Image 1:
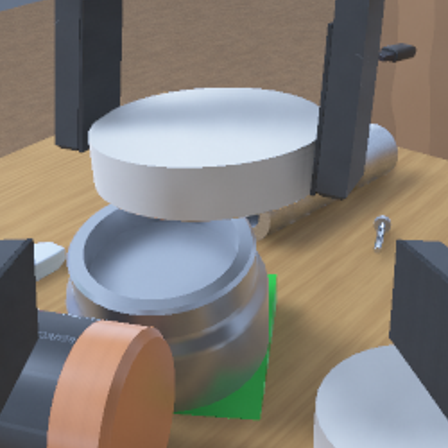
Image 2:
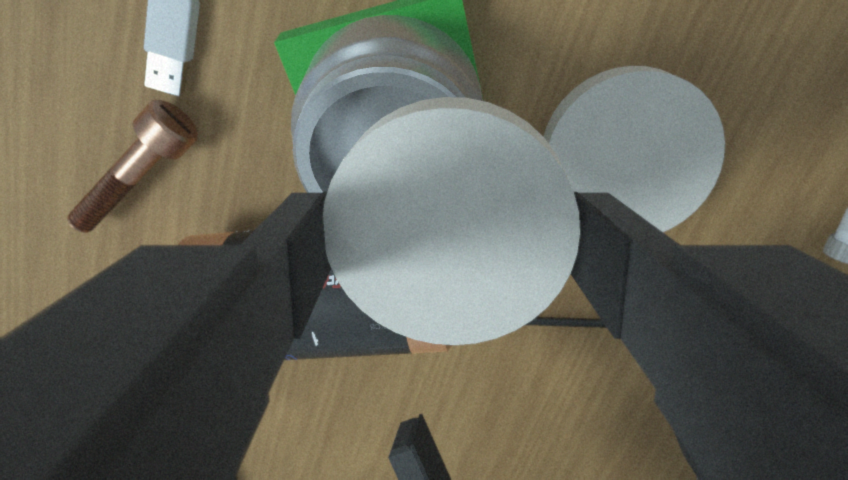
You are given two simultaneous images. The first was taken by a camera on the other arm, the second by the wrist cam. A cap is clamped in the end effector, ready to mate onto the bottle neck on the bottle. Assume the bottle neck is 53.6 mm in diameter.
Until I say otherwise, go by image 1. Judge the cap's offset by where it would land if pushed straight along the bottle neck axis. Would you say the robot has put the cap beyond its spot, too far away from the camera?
No
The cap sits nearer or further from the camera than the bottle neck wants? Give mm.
Nearer, 8.0 mm.
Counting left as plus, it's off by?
-15.4 mm
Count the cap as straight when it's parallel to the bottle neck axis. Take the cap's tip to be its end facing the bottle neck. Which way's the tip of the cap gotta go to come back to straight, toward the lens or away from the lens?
Away
